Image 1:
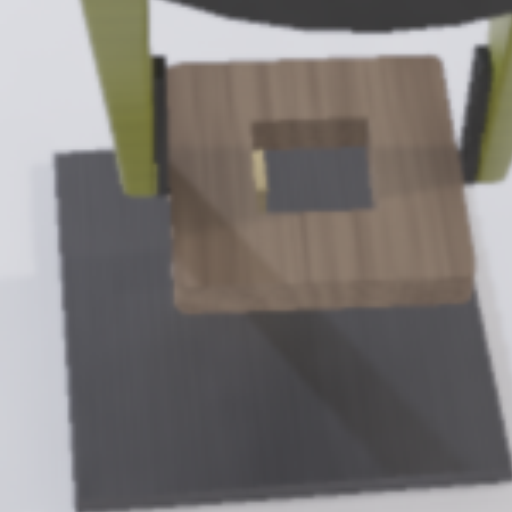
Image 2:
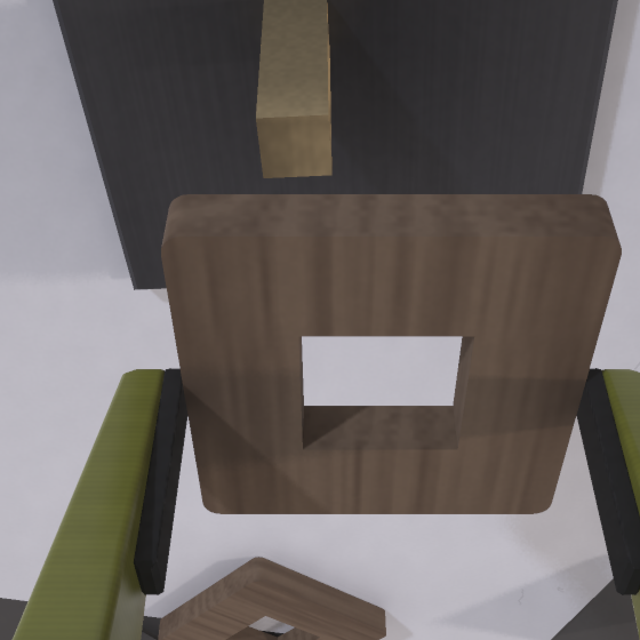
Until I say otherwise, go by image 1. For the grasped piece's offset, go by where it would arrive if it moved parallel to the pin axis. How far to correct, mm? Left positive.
10 mm
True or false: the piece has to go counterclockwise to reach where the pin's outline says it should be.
True.
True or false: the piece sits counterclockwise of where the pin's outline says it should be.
False.
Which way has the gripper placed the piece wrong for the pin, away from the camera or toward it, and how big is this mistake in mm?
Toward the camera, 14 mm.
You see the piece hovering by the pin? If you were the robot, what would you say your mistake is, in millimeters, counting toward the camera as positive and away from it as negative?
+14 mm
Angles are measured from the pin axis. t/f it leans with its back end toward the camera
false
